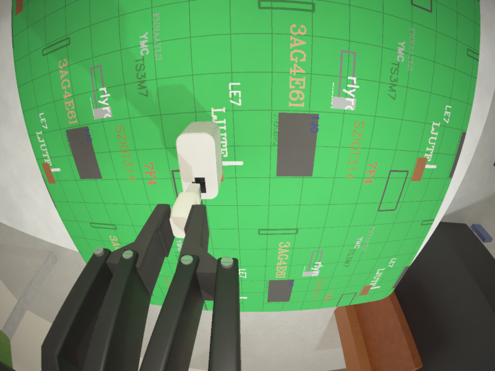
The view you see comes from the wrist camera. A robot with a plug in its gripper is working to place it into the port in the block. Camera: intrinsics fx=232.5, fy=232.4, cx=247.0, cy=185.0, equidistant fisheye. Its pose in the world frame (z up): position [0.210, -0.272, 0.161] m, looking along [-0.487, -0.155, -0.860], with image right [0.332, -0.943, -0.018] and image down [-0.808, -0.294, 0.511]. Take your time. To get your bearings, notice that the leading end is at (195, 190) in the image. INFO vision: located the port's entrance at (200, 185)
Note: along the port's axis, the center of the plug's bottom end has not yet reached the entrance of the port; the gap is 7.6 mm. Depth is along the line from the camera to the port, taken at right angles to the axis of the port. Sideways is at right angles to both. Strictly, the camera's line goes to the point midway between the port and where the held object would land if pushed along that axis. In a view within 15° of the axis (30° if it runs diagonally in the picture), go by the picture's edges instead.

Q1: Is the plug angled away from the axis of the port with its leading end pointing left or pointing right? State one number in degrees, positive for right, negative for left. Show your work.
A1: Leading end at (195, 190)
30 mm back along its center line: (183, 219)
If it were straight, that would be at (185, 220)
The difference has a component of 1.2 px left
At about 1.82 px/mm, that's 1.2 / 1.82 = 0.7 mm
Its rear end leans asin(0.7 / 30) = 1° that way, so its leading end points right
Answer: 1

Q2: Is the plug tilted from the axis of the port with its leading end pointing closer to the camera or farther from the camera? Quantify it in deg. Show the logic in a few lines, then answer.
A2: If it were straight, the plug would be seen about 35° from end-on
It's seen about 35° from end-on
Its rear end leans 35 - 35 = 0°
Answer: 0°

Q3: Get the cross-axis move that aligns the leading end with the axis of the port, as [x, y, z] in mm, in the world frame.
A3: [0.2, -1.6, 0.0]

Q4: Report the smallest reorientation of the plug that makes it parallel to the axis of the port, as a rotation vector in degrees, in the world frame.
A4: [1, 0, 0]

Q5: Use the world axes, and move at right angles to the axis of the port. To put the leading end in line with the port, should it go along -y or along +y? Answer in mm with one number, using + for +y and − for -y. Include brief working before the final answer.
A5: Move right ≈ 1.5 mm, along [-0.08, -1.00, 0.00]
Move farther from the camera ≈ -0.3 mm, along [-1.00, 0.08, 0.00]
y: 1.5 × -1.0 + -0.3 × 0.08 = -1.5 mm
Answer: -1.5

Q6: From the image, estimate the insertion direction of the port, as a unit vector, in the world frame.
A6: [0.00, 0.00, -1.00]

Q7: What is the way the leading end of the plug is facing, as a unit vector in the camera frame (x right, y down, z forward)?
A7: [0.04, -0.51, 0.86]

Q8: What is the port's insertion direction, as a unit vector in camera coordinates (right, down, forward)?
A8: [0.02, -0.51, 0.86]

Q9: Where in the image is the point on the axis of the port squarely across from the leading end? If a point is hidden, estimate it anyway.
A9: (198, 191)

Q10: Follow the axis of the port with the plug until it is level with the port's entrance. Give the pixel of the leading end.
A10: (198, 185)

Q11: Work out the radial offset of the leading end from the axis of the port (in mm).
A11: 1.6 mm
